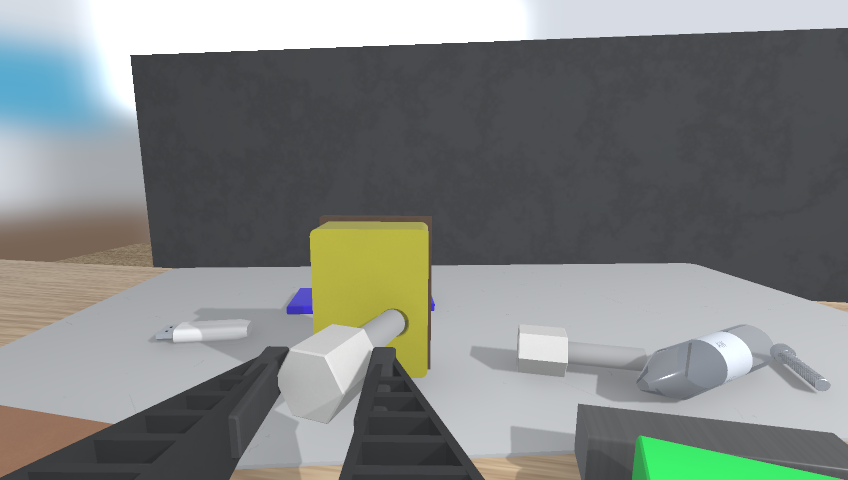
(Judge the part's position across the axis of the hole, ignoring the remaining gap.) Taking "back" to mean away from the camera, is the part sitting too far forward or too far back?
too far forward
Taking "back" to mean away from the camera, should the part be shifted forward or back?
back
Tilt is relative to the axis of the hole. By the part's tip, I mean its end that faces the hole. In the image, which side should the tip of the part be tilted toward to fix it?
Left
